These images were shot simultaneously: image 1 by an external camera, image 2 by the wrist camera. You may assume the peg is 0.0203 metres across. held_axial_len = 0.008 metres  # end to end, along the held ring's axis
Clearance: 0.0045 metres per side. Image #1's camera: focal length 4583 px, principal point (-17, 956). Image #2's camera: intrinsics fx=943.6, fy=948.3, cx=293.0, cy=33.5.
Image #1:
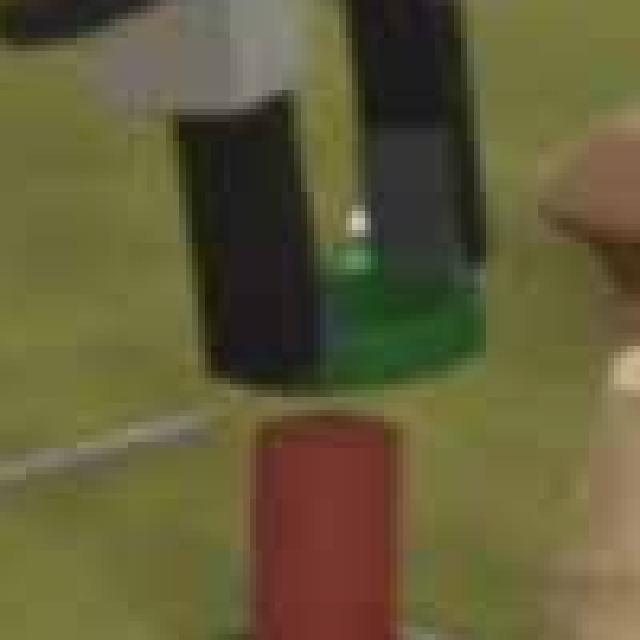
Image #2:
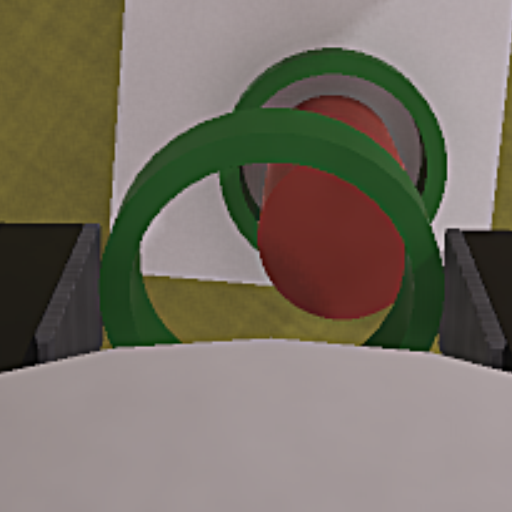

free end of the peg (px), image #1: (326, 434)
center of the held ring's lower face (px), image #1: (357, 357)
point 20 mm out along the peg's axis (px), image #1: (329, 291)
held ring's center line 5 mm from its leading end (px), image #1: (352, 322)
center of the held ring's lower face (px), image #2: (272, 259)
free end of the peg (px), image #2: (342, 237)
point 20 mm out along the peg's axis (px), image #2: (351, 302)
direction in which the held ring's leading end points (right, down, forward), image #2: [-0.01, -0.25, 0.97]
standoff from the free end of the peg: 9 mm
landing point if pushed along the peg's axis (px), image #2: (275, 235)
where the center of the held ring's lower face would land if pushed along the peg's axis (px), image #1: (355, 418)
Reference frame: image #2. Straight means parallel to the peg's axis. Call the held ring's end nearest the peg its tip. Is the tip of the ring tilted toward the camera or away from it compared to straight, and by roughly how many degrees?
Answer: Toward the camera, 9°
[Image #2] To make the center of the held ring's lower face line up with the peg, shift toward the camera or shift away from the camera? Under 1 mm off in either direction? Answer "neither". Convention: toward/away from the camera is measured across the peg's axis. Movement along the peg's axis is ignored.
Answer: neither
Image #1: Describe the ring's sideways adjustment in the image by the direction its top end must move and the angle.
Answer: Right, 8°
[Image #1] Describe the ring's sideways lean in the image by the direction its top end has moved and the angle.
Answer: Left, 8°
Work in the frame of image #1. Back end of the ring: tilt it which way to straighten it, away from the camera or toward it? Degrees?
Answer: Toward the camera, 3°
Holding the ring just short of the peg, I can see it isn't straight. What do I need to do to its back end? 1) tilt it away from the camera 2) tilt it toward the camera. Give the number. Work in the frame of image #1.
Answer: 2
